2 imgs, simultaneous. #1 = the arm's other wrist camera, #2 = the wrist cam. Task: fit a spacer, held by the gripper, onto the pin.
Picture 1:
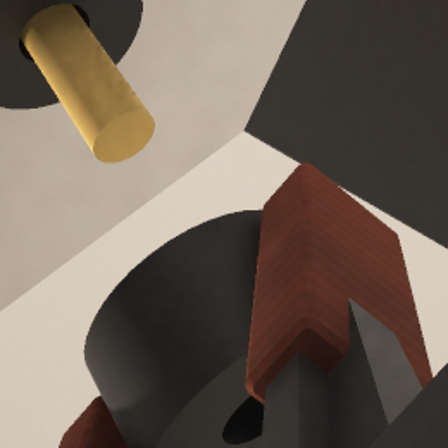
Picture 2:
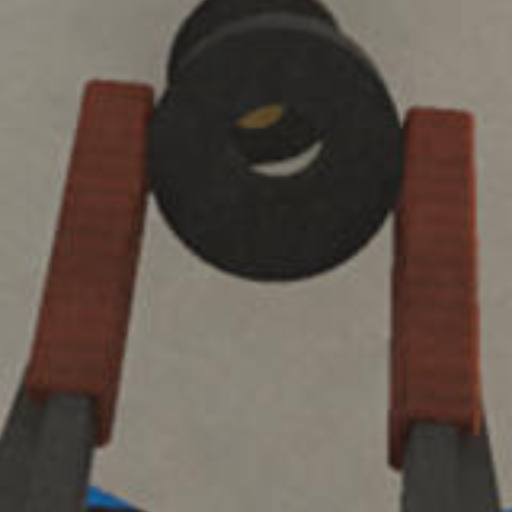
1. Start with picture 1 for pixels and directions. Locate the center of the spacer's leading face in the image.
[196, 298]
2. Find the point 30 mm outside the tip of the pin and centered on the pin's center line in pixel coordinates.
[271, 355]
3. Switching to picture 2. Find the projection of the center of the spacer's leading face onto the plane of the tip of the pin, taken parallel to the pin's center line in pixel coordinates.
[280, 100]
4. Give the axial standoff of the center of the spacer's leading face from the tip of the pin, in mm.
20.3
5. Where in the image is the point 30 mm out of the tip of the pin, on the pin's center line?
[243, 143]
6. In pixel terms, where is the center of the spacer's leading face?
[277, 130]
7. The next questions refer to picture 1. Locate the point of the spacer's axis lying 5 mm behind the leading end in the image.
[222, 338]
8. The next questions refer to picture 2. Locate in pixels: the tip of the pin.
[254, 96]
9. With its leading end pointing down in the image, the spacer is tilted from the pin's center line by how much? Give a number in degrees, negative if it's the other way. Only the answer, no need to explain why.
0
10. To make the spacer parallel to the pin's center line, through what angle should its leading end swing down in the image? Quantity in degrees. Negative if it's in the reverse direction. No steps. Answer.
0
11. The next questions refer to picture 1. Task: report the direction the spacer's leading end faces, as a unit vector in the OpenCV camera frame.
[-0.55, -0.56, 0.62]
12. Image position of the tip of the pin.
[124, 137]
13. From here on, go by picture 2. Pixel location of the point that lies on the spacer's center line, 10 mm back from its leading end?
[276, 149]
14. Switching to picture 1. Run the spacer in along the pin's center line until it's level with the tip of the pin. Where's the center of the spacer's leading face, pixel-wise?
[106, 157]
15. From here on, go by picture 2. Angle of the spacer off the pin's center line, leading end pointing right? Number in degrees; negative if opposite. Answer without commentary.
0
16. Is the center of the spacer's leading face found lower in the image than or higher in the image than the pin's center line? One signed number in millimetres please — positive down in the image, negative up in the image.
0.5
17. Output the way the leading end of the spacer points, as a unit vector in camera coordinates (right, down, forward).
[-0.03, -0.05, 1.00]
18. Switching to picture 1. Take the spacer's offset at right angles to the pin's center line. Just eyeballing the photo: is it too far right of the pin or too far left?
It's too far left.
